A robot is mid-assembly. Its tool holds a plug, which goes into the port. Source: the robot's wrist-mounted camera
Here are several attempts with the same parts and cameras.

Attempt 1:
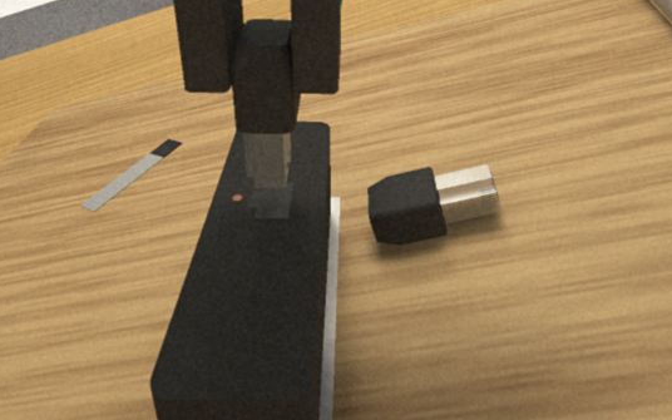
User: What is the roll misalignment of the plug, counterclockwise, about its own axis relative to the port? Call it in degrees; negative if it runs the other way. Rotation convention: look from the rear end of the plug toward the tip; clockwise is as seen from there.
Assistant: 0.0

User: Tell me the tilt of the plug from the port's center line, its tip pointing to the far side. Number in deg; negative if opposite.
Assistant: 0.0

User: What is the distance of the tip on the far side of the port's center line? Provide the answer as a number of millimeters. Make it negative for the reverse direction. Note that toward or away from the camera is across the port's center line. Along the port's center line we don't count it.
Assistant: 0.0
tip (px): (273, 171)
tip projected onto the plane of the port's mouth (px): (275, 199)
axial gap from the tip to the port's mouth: 7.9 mm

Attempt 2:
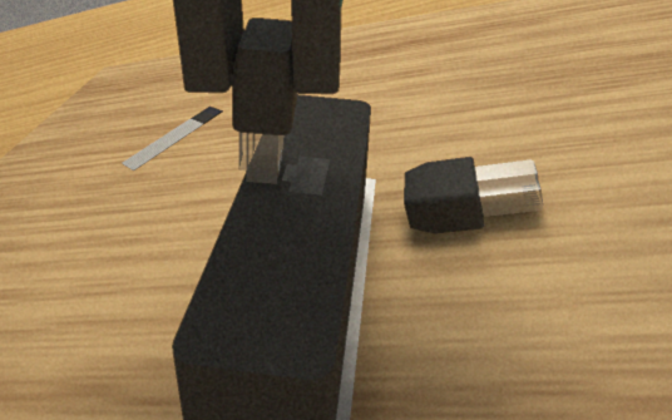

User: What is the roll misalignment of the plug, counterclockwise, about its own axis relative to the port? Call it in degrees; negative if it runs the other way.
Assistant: 5.9

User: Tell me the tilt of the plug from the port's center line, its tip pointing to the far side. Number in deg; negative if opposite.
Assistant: 2.9

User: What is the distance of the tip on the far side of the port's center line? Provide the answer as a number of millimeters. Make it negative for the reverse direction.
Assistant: 2.9
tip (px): (265, 165)
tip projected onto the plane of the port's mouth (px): (265, 168)
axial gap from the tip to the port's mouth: 0.8 mm

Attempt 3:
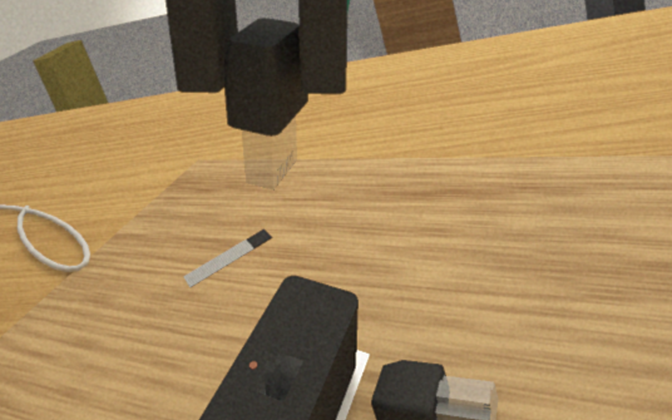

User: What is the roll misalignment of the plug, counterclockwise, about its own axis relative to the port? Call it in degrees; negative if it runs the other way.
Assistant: 0.0

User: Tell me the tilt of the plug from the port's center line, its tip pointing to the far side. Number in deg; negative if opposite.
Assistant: 0.0

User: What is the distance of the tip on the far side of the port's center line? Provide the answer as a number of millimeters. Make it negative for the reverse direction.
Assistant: 0.1
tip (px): (272, 172)
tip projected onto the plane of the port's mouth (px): (282, 375)
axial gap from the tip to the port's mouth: 66.9 mm

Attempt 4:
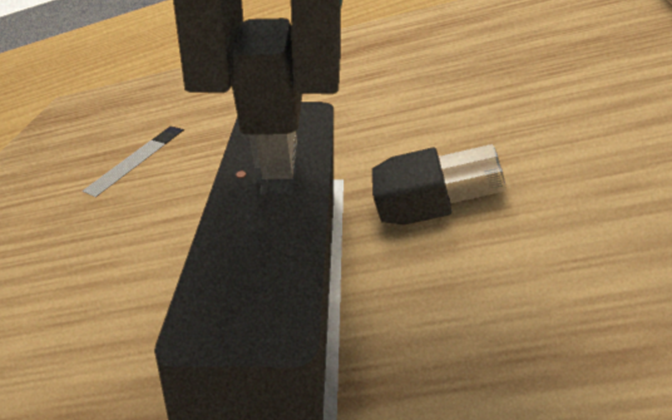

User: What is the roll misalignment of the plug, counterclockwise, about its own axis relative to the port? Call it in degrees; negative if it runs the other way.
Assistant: 0.0

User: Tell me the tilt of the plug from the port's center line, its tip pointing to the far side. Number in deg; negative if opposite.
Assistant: 8.1

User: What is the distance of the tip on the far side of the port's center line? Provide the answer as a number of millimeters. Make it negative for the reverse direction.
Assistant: 2.2
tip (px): (280, 160)
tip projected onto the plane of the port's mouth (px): (280, 169)
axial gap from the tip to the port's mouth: 2.6 mm
